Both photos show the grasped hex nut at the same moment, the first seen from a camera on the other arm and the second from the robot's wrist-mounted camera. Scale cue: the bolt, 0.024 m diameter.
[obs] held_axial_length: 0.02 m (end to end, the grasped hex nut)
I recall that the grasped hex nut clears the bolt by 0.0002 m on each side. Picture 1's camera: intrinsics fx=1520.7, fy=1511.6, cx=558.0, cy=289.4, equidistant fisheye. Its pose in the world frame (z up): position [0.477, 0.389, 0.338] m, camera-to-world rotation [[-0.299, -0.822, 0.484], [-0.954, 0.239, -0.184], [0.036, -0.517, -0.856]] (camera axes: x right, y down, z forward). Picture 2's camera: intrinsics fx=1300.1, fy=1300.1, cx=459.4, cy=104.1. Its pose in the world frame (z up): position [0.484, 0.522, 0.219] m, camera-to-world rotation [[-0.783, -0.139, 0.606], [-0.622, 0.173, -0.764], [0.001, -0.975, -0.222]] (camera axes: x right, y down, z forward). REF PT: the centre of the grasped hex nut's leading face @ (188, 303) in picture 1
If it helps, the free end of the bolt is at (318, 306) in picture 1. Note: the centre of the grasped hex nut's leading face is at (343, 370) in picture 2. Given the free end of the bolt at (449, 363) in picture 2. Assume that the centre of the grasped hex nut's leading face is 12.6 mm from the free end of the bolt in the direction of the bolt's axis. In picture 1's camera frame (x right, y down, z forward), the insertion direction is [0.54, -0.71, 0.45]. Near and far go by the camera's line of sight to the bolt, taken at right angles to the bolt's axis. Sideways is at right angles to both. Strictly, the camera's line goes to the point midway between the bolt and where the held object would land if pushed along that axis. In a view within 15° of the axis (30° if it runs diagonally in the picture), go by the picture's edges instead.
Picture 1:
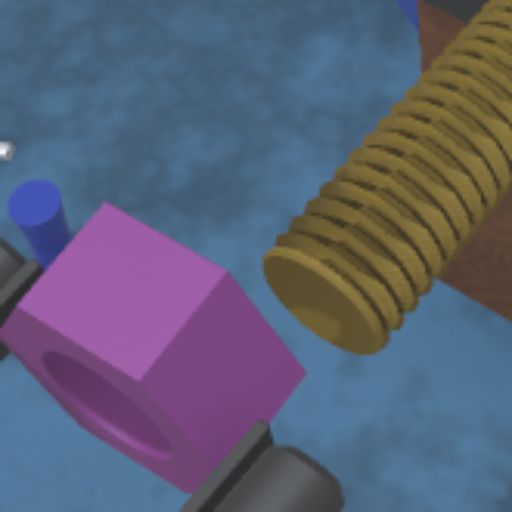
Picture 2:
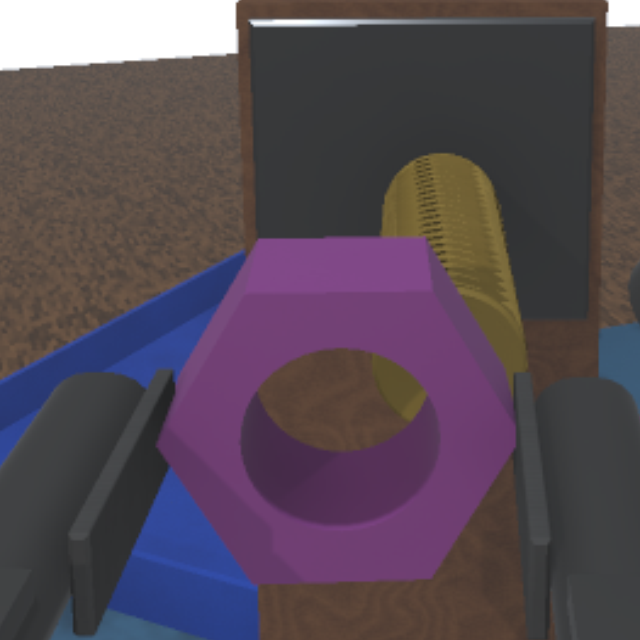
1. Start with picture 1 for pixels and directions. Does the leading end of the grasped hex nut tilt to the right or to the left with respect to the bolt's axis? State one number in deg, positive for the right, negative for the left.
-2
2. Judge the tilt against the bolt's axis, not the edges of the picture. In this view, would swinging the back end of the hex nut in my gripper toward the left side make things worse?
No
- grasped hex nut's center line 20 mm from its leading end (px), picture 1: (107, 403)
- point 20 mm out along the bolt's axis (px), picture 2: (452, 425)
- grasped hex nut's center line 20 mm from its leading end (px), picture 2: (340, 439)
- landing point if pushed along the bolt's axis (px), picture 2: (348, 334)
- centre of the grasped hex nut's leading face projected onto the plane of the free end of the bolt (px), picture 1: (239, 244)
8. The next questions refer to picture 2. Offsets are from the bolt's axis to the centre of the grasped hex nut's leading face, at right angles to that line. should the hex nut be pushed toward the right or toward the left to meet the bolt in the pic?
toward the right
